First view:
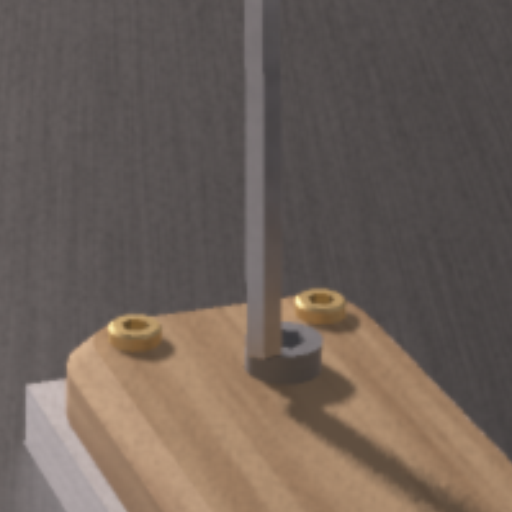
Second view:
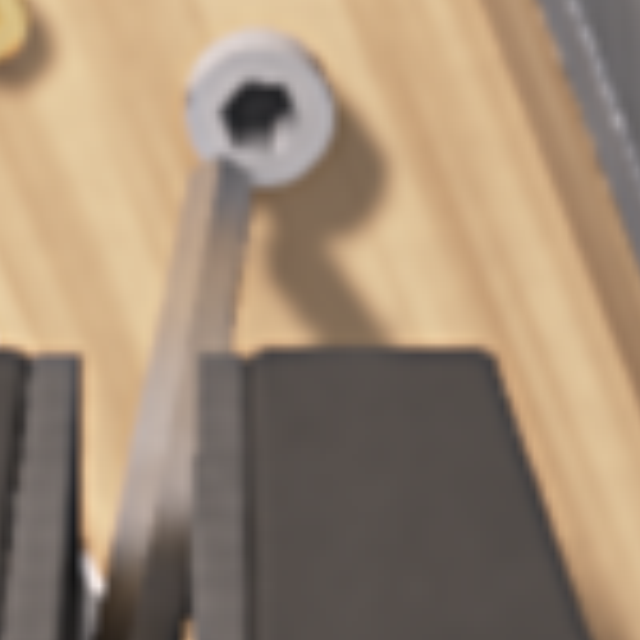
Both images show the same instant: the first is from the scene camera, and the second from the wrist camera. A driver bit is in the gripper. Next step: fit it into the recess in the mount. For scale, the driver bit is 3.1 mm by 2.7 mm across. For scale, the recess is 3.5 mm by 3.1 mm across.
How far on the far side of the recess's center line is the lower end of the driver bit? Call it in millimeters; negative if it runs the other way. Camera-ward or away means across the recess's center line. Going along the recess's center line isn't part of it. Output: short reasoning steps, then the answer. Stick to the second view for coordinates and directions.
The second view: tip at (221, 187), recess at (259, 117)
The first view: tip at (264, 352), recess at (284, 338)
Let g be the gap along the axis, d the offset away from the second view's camera, and s the offset to the right in the second view
s ≈ -1.5 mm
In the second view it looks 2.9 mm out along the axis: 0.33 g + 0.94 d + 0.01 s = 2.9
In the first view it looks -1.1 mm out along the axis: 0.9 g - 0.44 d + 0.01 s = -1.1
Solving: g = 0.3 mm, d = 3.0 mm
So: +3.0
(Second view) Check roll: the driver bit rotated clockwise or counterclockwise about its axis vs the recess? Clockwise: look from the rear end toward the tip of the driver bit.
clockwise
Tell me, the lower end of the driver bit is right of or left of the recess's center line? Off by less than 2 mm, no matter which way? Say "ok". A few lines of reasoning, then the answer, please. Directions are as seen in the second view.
Tip at (221, 187), recess at (259, 117)
Gap along the axis ≈ 0.2 mm
Pushed straight in, it lands at (221, 185)
Its miss has a component of 37.3 px left
Scale that way ≈ 24.28 px/mm
Offset = 37.3 / 24.28 = 1.5 mm
So: ok
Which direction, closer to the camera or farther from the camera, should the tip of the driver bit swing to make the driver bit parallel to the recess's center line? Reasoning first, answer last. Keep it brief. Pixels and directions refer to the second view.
If it were straight, the driver bit would be seen about 20° from end-on
It's seen about 18° from end-on
Its rear end leans 20 - 18 = 2° closer to the camera, so its tip points farther from the camera
So: closer
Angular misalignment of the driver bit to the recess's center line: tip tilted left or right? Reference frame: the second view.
right
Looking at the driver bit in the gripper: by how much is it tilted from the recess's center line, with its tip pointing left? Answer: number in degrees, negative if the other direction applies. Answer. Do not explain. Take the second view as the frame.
-3
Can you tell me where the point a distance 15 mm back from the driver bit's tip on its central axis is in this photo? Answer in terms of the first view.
(263, 165)
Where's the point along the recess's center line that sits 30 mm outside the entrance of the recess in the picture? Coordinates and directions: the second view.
(260, 409)
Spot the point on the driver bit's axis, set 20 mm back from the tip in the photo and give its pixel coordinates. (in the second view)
(191, 353)
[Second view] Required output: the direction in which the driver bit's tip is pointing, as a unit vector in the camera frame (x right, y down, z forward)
[0.06, -0.25, 0.97]
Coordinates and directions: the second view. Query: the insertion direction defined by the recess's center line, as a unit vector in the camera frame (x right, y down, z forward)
[0.01, -0.30, 0.95]
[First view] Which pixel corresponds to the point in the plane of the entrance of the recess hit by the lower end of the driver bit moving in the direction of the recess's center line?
(264, 355)
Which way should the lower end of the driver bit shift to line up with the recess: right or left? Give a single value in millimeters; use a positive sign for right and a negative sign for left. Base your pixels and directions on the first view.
+1.5
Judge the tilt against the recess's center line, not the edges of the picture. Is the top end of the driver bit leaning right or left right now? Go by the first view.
Left
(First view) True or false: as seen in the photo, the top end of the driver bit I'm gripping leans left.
True
